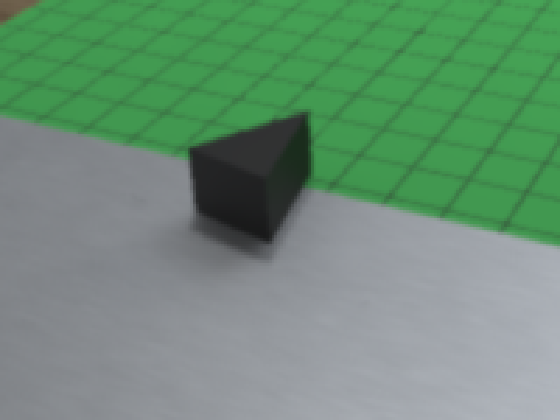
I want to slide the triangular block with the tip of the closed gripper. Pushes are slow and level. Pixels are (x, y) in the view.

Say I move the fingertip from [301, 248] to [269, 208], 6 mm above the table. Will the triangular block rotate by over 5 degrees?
Yes
